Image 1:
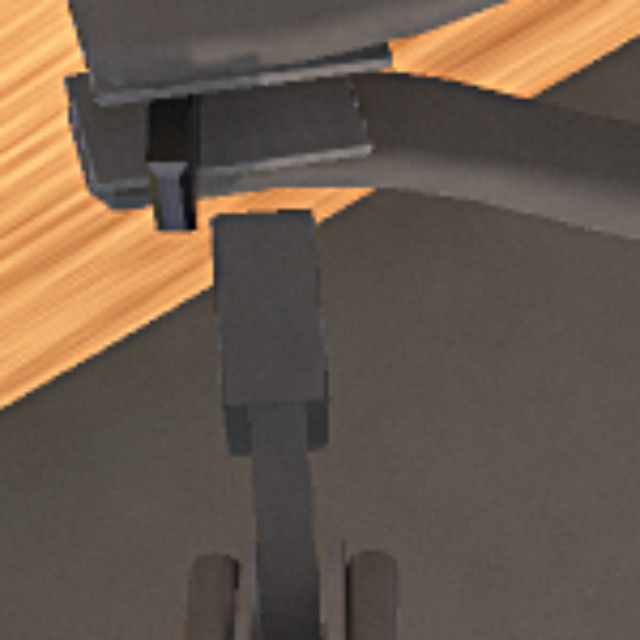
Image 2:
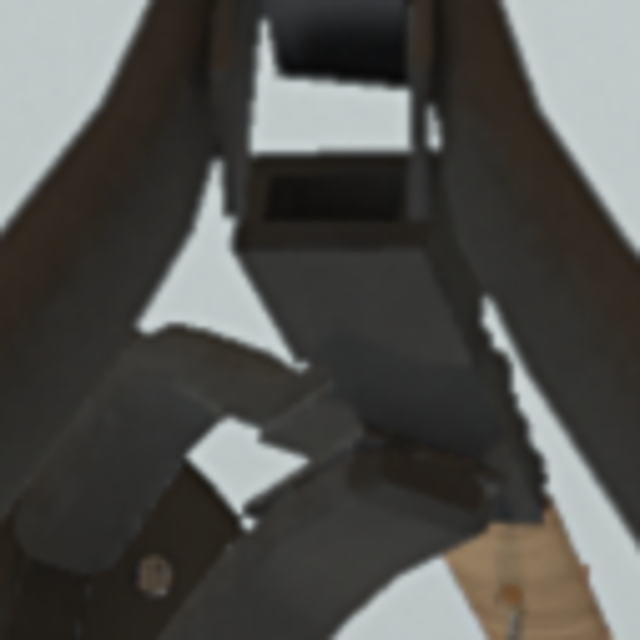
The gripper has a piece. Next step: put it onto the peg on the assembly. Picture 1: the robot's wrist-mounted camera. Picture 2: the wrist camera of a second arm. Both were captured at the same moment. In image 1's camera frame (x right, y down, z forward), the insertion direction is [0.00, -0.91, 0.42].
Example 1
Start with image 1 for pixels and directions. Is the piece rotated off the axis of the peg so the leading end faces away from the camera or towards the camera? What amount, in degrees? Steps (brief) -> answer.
If it were straight, the piece would be seen about 55° from end-on
It's seen about 67° from end-on
Its rear end leans 67 - 55 = 12° away from the camera, so its leading end points towards the camera
Answer: towards, 12°

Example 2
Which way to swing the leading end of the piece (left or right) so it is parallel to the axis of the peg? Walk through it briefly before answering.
Leading end at [263, 245]
30 mm back along its center line: [289, 587]
If it were straight, that would be at [259, 563]
The difference has a component of 33.2 px right
At about 12.48 px/mm, that's 33.2 / 12.48 = 2.7 mm
Its rear end leans asin(2.7 / 30) = 5° that way, so its leading end points left
Answer: right

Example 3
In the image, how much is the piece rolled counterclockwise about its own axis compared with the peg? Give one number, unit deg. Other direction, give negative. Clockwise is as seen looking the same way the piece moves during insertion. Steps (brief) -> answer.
Across its leading end, its midline runs from [213, 249] to [313, 242]
Matched to the peg, that would run from [213, 249] to [313, 241]
So it's rolled about 1° clockwise
Answer: -1

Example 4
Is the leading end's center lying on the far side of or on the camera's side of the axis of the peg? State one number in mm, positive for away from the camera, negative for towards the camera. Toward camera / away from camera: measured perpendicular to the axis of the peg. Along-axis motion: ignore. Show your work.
Image 1: leading end at [263, 245], peg at [172, 205]
Image 2: leading end at [334, 197], peg at [348, 70]
Let g be the gap along the axis, d the offset away from image 1's camera, and s the offset to the right in image 1
s ≈ 7.9 mm
In image 1 it looks 2.9 mm out along the axis: 0.81 g + 0.59 d - 0.02 s = 2.9
In image 2 it looks -2.2 mm across the axis (right is positive): 0.98 d - 0.2 s = -2.2
Solving: g = 4.2 mm, d = -0.6 mm
Answer: -0.6
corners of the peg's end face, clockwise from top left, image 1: [157, 177], [178, 177], [186, 232], [165, 232]
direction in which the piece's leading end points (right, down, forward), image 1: [-0.08, -0.97, 0.22]
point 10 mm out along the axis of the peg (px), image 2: [358, 140]
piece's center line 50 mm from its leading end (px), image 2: [487, 510]
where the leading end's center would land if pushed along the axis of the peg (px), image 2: [329, 167]
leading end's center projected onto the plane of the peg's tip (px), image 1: [263, 204]
